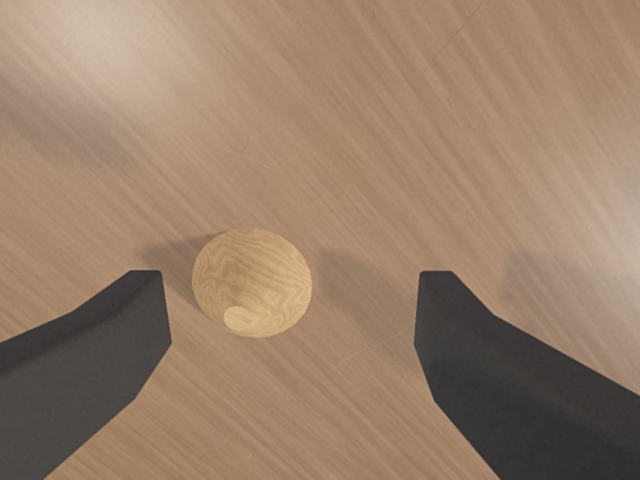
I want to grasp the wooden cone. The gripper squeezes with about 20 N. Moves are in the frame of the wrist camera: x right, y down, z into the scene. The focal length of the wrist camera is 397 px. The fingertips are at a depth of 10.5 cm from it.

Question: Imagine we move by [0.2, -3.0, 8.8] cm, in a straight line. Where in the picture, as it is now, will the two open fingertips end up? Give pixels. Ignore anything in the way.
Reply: [240, 216] and [376, 216]

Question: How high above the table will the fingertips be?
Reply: -1.8 cm

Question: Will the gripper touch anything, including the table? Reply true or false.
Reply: true

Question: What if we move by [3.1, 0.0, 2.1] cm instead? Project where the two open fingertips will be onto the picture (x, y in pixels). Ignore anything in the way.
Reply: [290, 297] and [498, 298]

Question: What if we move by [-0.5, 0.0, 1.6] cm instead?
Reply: [171, 300] and [388, 301]
